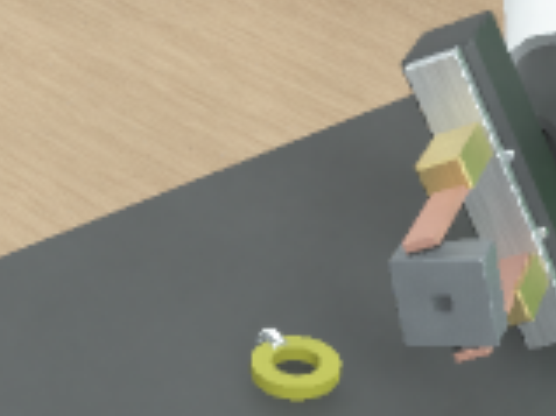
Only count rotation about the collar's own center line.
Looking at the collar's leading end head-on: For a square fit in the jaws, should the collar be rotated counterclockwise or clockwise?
Counterclockwise

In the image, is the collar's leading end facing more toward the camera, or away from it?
Toward

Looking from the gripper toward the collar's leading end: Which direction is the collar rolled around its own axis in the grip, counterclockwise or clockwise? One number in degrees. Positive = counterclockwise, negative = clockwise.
14.0

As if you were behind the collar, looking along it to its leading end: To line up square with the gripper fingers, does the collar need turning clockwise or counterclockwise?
Clockwise

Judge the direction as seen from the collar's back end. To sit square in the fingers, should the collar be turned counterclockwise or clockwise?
Clockwise
